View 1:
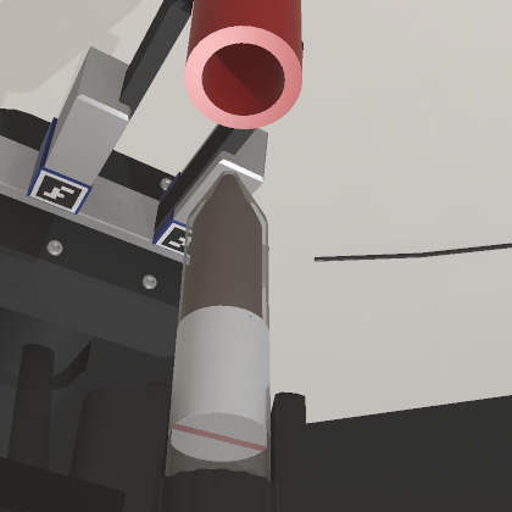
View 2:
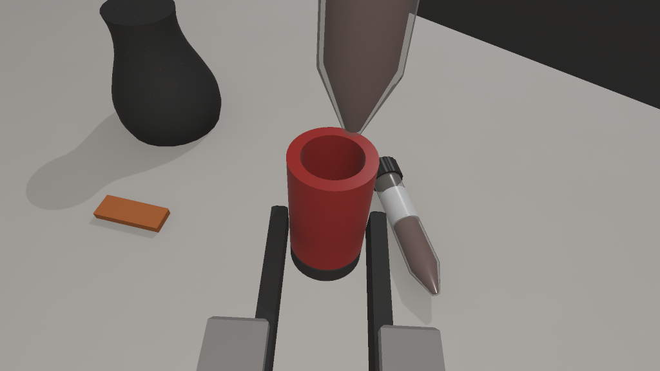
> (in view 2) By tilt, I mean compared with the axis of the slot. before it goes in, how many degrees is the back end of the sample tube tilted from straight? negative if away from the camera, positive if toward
-2.5°

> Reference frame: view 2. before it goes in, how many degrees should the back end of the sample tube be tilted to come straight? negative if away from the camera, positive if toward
+2.5°

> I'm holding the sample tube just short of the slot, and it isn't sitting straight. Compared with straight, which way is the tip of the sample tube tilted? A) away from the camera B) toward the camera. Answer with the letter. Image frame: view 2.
B

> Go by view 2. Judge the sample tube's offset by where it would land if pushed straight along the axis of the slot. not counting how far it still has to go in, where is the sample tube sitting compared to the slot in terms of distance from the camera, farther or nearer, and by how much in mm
nearer, 11 mm

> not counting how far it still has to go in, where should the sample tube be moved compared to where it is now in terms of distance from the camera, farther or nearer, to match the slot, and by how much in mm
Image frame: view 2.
farther, 11 mm

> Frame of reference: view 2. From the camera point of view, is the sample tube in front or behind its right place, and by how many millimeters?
In front, 11 mm

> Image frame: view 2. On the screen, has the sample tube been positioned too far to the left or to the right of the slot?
It has been positioned too far to the right.

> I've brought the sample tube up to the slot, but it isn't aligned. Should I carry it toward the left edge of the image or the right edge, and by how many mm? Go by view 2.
The left edge, 4 mm

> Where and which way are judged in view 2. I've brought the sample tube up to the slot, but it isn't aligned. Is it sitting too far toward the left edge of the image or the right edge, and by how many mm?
The right edge, 4 mm
